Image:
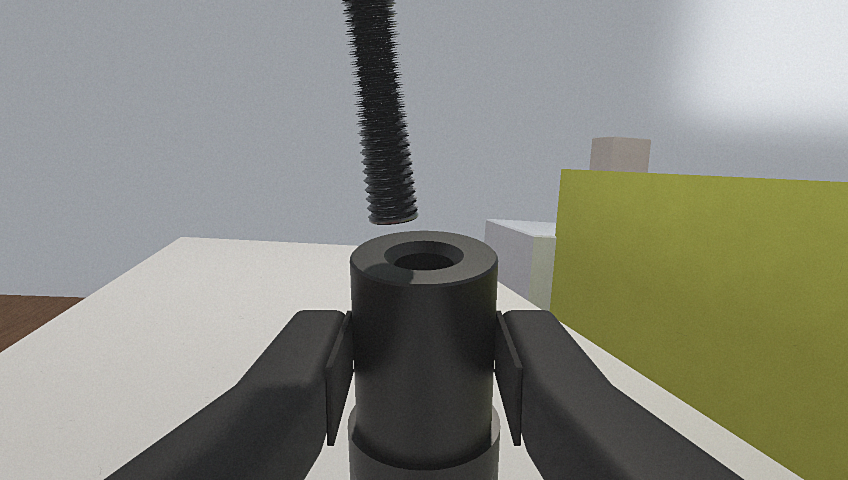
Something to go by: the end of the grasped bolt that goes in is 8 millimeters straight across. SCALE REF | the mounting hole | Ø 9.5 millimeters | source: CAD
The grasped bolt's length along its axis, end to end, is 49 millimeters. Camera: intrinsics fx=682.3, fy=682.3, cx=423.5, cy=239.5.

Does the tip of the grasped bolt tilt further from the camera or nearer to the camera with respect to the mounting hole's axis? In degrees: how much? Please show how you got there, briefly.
If it were straight, the grasped bolt would be seen about 71° from end-on
It's seen about 78° from end-on
Its back end leans 78 - 71 = 7° further from the camera, so its tip points nearer to the camera
=> 7° nearer
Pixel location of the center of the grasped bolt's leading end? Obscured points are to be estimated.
(394, 219)
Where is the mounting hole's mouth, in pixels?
(423, 254)
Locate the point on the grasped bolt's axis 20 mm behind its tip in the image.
(378, 86)
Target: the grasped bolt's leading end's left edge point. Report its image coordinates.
(369, 221)
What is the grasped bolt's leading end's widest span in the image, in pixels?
50
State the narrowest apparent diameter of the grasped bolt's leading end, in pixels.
11
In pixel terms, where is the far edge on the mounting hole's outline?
(423, 244)
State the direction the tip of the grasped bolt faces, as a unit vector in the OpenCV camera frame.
[0.10, 0.96, 0.25]
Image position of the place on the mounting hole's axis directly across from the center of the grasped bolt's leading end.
(423, 217)
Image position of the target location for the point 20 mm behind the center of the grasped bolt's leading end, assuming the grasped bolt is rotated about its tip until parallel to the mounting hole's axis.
(391, 87)
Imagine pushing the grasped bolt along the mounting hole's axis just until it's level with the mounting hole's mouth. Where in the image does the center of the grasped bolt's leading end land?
(394, 256)
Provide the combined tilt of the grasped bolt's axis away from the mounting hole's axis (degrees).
8
